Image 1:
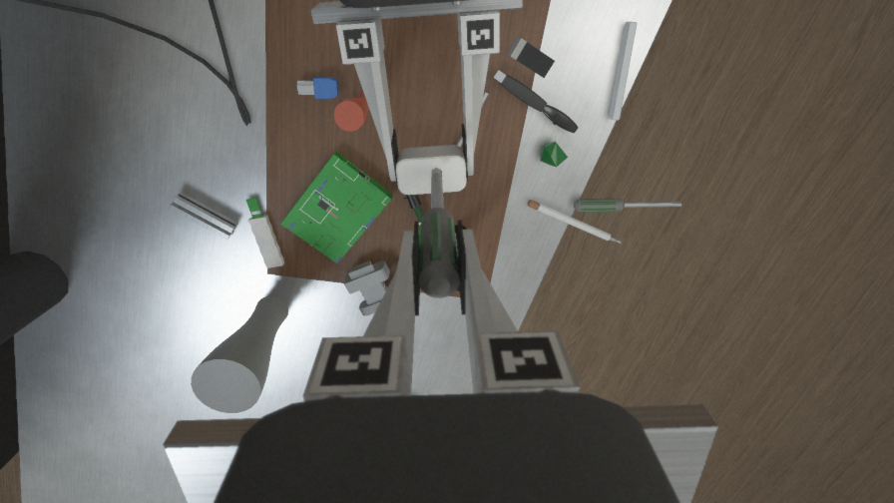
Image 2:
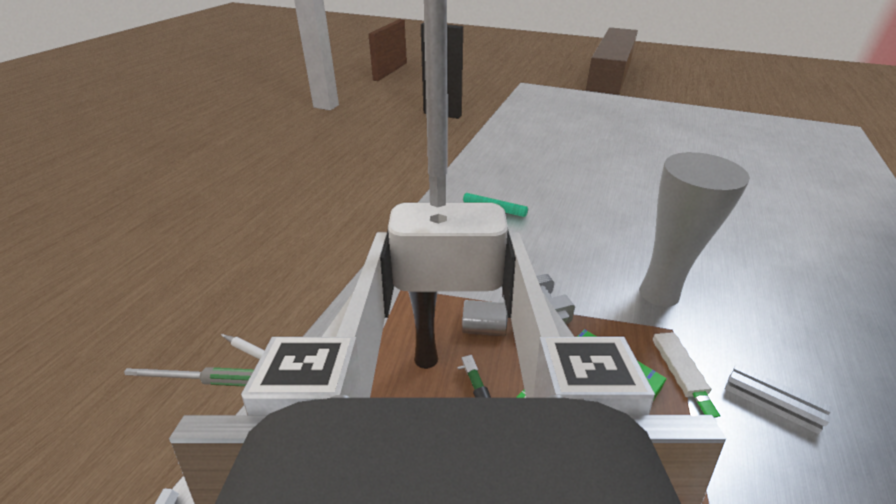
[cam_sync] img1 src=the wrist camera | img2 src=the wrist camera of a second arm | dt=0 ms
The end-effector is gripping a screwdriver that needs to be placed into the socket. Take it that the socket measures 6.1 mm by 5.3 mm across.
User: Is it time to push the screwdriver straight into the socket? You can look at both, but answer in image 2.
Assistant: No. Twist the screwdriver 3° counterclockwise, as seen from its back end. Shift the screwdriver 3.1 mm to the far side. Then guide it straight in.
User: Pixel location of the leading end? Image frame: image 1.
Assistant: x=436, y=172
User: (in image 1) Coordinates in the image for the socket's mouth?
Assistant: x=437, y=173
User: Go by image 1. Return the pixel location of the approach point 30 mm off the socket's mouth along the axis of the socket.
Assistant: x=437, y=194
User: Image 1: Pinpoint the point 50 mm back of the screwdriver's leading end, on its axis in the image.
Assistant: x=437, y=210
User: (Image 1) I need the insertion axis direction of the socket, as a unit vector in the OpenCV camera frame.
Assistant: [-0.03, -0.46, 0.89]
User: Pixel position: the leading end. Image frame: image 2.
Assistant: x=438, y=203
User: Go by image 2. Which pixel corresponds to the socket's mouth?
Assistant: x=438, y=218
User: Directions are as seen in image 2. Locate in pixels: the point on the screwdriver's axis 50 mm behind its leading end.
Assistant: x=435, y=16
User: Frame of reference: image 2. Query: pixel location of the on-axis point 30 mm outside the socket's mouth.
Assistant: x=437, y=123
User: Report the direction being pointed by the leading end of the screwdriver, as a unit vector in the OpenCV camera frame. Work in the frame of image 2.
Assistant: [0.00, 0.82, 0.57]
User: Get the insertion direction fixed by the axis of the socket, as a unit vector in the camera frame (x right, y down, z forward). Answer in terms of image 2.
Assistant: [0.00, 0.82, 0.57]
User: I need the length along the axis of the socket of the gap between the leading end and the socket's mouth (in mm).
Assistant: 6.9 mm
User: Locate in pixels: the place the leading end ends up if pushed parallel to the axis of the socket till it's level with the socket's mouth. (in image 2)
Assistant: x=438, y=223
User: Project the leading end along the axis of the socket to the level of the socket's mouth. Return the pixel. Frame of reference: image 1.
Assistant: x=436, y=168
